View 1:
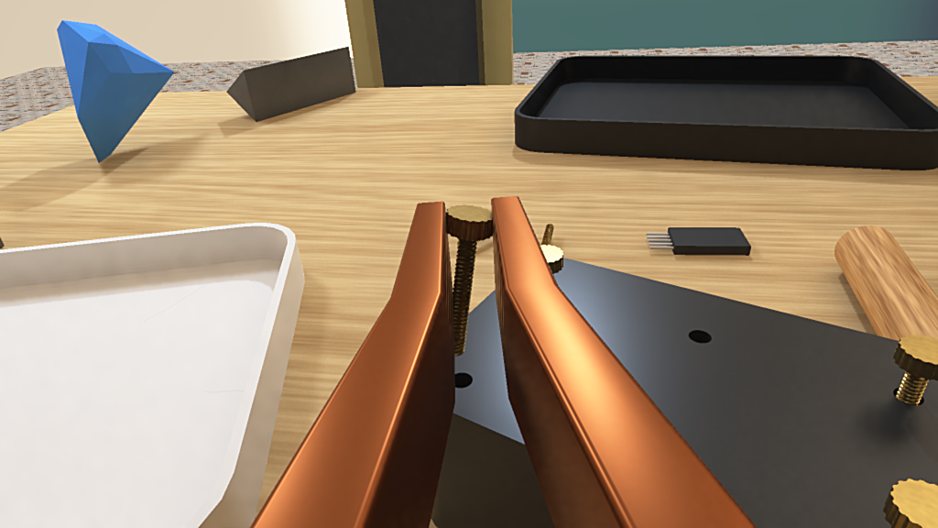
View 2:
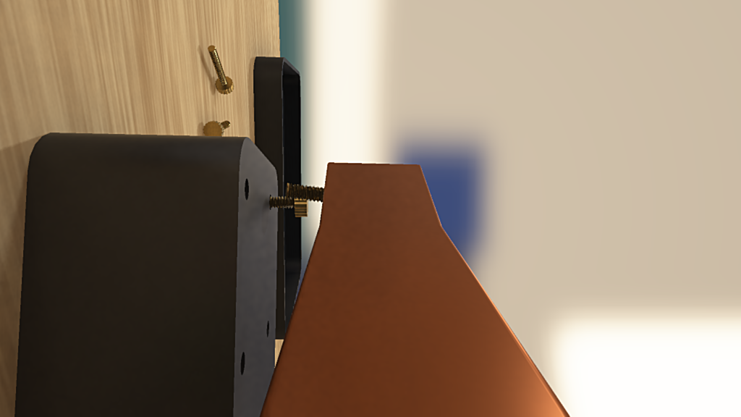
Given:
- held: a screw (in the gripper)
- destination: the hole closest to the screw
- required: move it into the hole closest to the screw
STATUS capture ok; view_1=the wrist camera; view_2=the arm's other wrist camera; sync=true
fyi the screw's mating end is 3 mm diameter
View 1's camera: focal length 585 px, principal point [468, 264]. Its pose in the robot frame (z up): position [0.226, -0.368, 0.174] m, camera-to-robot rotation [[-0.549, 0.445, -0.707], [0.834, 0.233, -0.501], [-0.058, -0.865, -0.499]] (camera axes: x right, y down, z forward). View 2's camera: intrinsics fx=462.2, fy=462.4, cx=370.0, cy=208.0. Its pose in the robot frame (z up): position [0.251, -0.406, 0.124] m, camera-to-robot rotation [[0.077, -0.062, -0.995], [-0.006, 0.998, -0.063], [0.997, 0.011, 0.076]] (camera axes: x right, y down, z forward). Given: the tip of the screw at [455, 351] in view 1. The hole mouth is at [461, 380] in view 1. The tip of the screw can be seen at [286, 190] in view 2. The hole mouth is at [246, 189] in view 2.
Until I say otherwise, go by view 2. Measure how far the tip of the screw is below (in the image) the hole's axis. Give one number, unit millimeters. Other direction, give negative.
0

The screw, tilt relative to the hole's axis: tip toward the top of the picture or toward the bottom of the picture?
Up

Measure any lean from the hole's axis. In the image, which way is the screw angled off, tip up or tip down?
Tip up

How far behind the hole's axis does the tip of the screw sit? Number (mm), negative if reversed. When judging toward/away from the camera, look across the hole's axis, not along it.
-1

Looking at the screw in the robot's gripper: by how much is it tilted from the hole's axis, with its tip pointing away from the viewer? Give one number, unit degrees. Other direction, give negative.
-10

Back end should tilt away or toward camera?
toward
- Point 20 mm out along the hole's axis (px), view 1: [452, 280]
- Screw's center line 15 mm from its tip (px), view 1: [464, 267]
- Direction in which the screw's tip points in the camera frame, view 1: [-0.11, 0.91, 0.40]
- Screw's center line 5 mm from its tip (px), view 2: [313, 193]
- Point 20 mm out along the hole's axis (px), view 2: [356, 190]
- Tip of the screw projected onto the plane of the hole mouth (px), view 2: [245, 190]
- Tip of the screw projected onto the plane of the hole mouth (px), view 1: [458, 385]

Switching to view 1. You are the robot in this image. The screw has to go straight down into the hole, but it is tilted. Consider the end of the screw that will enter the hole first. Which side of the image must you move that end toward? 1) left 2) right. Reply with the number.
2
